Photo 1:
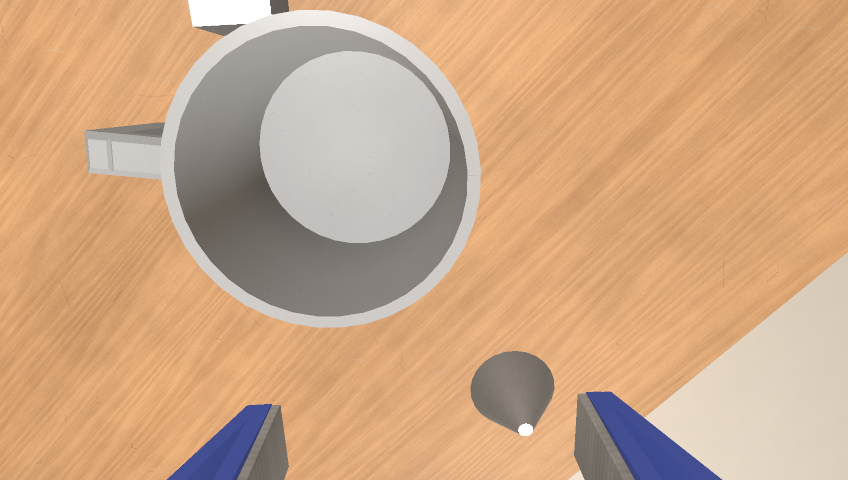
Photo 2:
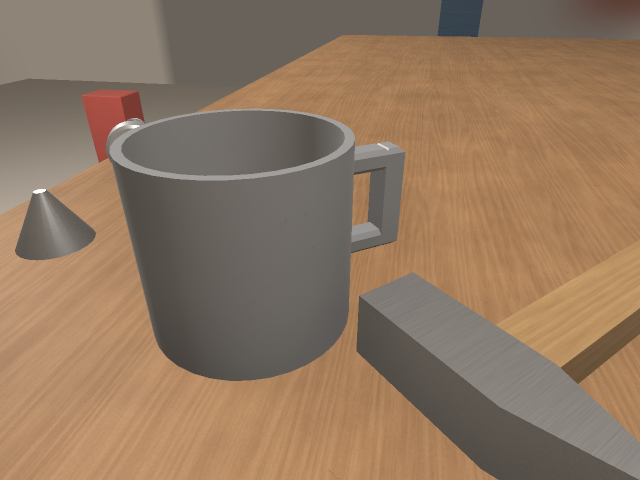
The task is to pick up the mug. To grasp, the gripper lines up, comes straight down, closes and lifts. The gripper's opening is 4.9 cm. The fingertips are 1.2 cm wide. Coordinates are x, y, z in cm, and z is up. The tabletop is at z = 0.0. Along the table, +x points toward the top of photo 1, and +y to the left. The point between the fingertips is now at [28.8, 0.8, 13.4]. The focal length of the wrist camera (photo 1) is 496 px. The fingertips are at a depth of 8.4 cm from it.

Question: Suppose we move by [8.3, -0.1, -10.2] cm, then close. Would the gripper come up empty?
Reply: Yes
